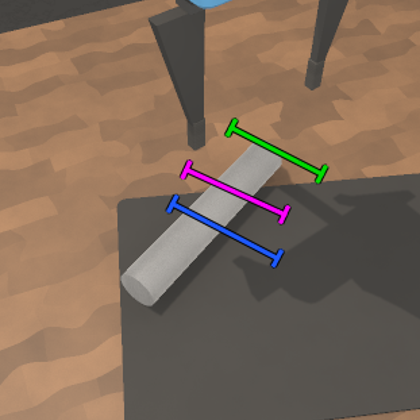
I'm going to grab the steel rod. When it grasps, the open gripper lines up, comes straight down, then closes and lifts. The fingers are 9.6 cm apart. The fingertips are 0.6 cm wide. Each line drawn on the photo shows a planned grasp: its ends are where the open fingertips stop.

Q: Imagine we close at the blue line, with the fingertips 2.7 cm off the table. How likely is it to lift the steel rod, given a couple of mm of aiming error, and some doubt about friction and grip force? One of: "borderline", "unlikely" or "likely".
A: unlikely
